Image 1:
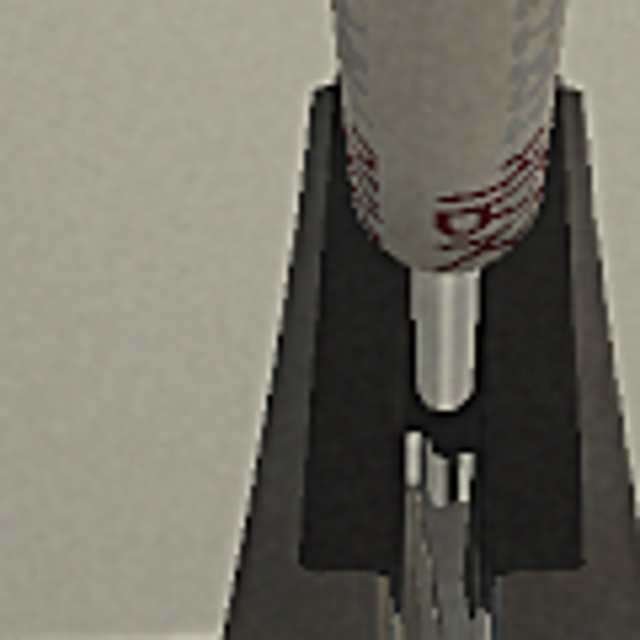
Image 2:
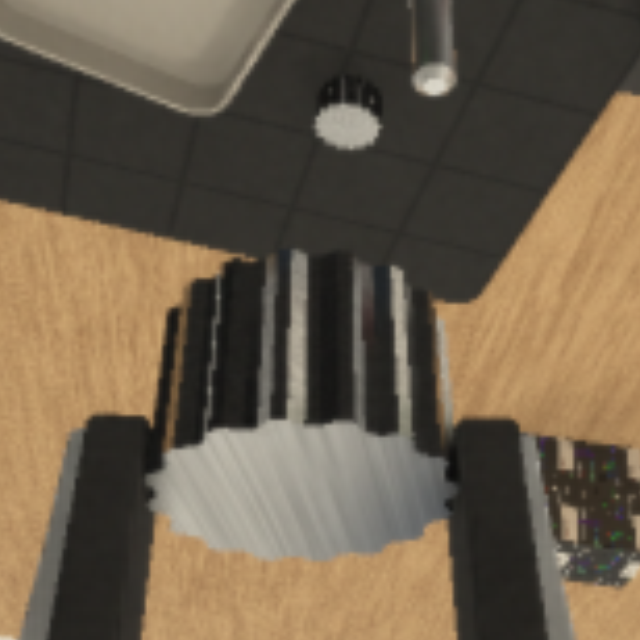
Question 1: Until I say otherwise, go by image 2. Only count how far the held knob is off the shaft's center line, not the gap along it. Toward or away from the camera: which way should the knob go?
Toward the camera
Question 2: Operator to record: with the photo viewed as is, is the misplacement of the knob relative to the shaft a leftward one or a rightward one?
Leftward
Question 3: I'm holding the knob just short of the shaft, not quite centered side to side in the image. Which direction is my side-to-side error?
Leftward.
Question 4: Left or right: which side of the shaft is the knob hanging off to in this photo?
left
